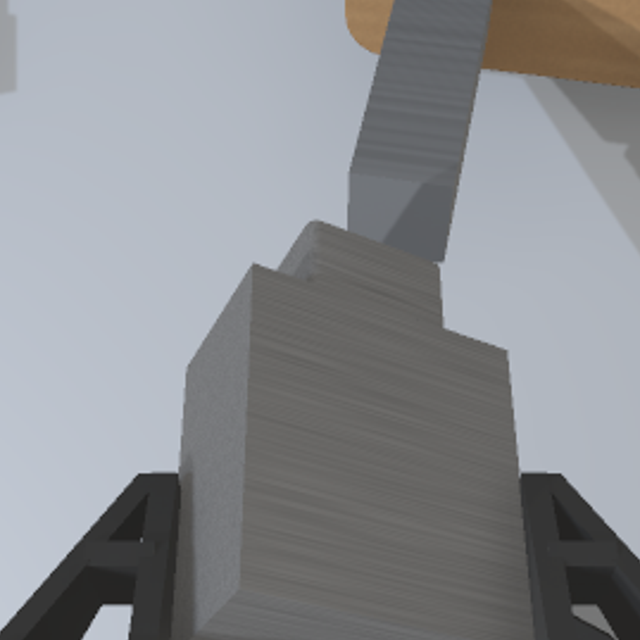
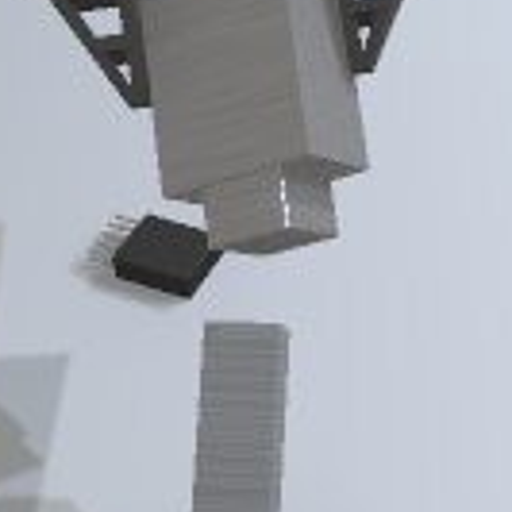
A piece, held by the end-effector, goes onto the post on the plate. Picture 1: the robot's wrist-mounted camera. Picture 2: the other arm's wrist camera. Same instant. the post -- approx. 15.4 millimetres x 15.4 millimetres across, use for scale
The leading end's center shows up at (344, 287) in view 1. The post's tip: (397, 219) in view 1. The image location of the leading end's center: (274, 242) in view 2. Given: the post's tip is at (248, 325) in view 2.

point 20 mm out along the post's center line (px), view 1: (375, 319)
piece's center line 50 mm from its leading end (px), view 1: (347, 603)
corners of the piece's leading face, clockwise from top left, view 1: (311, 215), (444, 264), (373, 348), (249, 308)
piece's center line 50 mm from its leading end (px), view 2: (244, 19)
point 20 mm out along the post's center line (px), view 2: (254, 232)
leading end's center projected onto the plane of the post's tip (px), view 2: (270, 325)
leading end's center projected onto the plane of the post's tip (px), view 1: (365, 200)
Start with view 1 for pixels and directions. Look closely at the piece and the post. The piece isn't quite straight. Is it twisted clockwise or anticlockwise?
clockwise
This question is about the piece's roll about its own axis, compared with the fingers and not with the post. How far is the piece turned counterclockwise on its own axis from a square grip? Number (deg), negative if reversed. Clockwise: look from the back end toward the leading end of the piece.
-27
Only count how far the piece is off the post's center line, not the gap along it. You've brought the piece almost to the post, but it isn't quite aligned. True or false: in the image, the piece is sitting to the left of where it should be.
True
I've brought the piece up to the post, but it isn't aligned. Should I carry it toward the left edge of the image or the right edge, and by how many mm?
The right edge, 5.3 mm
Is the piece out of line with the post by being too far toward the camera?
Yes
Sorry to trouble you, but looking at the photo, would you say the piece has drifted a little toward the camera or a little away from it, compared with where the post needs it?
toward
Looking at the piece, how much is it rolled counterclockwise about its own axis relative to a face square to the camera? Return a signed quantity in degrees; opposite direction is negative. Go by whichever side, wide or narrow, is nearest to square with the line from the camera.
-28
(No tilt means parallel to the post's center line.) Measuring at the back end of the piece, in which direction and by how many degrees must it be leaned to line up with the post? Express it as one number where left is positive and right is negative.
+11°
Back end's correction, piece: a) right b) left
b
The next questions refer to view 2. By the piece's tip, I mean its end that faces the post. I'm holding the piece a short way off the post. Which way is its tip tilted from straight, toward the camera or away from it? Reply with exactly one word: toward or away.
toward
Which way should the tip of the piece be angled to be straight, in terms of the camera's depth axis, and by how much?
Away from the camera, 3°
